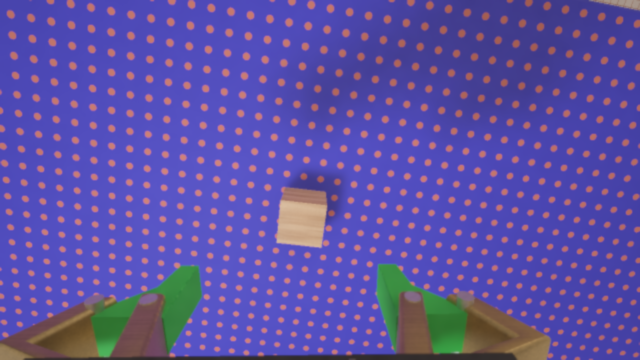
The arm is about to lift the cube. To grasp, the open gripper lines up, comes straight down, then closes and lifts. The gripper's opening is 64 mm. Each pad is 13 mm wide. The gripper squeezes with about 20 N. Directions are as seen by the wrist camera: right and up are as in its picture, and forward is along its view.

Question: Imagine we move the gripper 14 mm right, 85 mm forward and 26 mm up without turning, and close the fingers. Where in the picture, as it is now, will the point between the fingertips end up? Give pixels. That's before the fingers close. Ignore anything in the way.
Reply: (323, 197)

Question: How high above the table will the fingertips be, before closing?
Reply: 9 mm

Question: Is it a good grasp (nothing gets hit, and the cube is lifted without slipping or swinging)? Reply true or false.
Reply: true

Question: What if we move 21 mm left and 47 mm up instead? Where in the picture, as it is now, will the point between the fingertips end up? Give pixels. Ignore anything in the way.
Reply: (230, 150)
